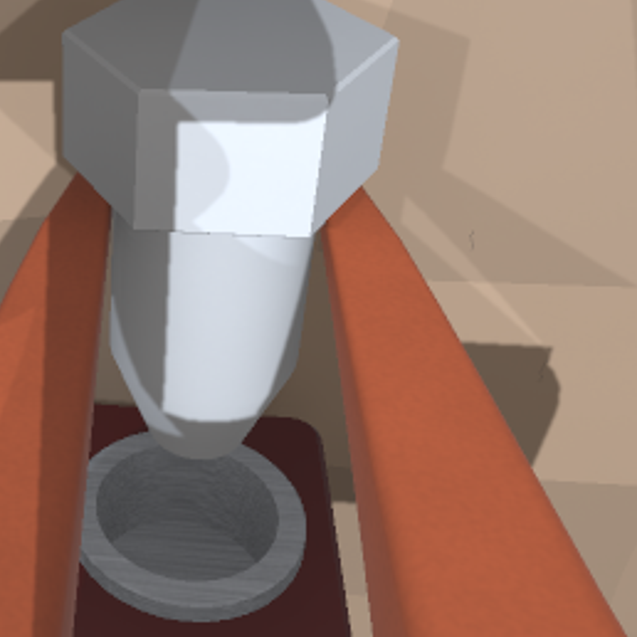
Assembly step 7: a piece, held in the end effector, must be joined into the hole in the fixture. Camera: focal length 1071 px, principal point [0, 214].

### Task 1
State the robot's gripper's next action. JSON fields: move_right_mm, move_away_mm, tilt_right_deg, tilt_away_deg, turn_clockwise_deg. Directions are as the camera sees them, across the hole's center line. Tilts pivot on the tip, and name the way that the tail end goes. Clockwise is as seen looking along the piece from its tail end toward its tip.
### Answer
{"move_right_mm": -0.6, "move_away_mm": 0.8, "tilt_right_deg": 0, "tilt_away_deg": 0, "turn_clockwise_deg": 0}
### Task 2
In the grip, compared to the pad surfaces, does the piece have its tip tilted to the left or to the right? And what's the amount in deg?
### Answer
0°
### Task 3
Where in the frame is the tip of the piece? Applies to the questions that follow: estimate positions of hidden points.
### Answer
[196, 426]
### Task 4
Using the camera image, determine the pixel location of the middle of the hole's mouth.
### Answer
[186, 508]
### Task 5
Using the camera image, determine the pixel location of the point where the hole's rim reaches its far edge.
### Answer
[190, 445]
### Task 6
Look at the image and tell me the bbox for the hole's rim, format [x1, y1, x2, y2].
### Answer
[95, 444, 278, 581]
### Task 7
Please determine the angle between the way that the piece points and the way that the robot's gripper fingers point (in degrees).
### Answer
95°
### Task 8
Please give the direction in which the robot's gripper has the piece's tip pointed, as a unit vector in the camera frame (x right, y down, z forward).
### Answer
[0.04, 0.85, 0.52]
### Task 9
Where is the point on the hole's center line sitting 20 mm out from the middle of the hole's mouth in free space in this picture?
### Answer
[193, 412]
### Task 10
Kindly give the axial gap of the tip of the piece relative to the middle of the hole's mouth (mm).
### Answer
18.1 mm
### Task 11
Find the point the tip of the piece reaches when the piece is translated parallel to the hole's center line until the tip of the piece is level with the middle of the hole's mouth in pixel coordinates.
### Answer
[189, 512]
